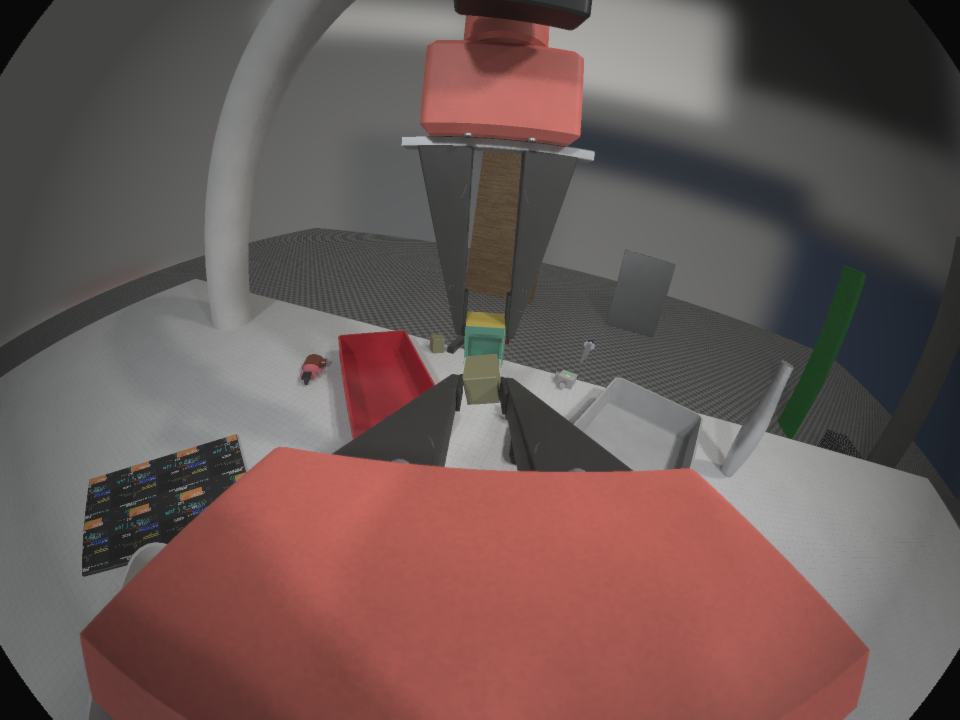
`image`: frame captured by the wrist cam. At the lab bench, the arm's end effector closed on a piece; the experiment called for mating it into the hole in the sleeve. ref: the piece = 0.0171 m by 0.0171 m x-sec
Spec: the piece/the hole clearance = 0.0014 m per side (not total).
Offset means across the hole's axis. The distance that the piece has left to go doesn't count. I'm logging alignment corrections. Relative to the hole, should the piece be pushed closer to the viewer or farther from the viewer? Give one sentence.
It should be pushed farther from the viewer.
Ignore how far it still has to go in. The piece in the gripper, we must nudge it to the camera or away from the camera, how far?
Away from the camera, 2 mm.
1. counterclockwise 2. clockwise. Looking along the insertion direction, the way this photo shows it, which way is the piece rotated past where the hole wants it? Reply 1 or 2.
1
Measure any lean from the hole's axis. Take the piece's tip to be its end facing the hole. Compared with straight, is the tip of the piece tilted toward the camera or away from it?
The tip is tilted 3° away from the camera.
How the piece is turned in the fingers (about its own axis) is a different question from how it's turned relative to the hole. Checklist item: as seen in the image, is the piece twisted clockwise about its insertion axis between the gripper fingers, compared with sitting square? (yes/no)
No
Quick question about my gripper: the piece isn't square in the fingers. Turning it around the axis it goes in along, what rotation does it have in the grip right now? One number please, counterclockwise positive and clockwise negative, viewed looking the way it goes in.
12°
